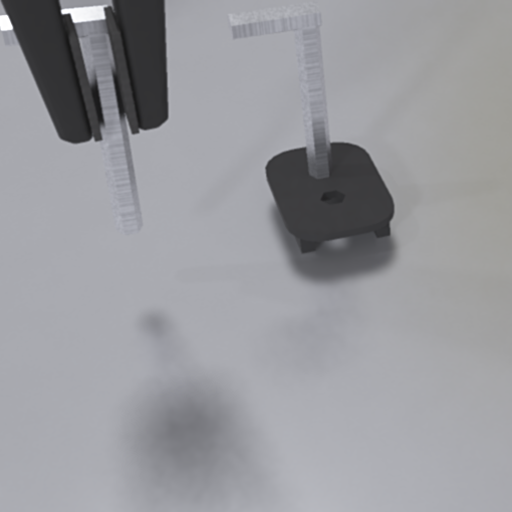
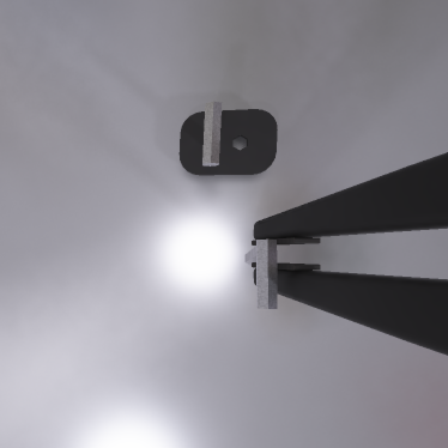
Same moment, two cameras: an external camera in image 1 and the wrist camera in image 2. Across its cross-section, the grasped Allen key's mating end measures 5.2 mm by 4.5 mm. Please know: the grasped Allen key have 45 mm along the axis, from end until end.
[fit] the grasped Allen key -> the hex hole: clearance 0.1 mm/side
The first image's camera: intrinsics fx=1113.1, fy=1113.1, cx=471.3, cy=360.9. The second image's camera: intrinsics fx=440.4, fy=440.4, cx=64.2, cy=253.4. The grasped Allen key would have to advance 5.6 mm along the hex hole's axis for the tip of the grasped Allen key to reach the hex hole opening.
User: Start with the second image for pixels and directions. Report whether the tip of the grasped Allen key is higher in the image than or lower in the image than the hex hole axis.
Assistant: lower
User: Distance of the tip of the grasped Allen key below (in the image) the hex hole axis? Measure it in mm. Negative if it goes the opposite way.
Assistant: 41.7
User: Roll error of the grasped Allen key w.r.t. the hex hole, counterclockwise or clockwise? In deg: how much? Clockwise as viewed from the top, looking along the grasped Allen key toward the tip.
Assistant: 3 deg counterclockwise
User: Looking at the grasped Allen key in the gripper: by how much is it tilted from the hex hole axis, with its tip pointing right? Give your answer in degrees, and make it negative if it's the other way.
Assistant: 1
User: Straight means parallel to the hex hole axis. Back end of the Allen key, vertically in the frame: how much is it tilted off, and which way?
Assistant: 3°, up
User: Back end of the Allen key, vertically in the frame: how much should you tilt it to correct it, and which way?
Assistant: 3°, down
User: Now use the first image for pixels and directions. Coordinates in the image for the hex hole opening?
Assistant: (333, 197)
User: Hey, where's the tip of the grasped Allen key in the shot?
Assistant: (129, 228)
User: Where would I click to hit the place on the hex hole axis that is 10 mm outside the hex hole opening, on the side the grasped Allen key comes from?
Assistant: (329, 156)
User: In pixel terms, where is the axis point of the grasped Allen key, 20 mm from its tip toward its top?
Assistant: (114, 137)
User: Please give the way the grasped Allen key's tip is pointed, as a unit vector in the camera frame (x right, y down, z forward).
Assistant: [-0.06, 0.76, 0.65]
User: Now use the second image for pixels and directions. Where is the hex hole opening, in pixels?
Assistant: (240, 142)
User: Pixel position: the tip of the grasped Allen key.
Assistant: (251, 258)
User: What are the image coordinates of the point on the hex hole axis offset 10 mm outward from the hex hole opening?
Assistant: (242, 135)
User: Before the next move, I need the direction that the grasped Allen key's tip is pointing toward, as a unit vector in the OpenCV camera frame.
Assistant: [0.31, 0.06, 0.95]
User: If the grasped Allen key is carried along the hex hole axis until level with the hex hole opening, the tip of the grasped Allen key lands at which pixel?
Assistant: (250, 258)
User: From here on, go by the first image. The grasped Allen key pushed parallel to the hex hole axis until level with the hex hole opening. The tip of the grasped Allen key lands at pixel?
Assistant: (135, 251)
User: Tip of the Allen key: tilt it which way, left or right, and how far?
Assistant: 3° to the right
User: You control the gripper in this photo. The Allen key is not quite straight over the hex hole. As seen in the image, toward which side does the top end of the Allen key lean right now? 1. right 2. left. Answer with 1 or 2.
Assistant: 1
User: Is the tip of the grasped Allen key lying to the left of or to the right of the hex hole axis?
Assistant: left
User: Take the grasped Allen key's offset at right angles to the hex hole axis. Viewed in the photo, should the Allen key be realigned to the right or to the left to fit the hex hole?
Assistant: Right
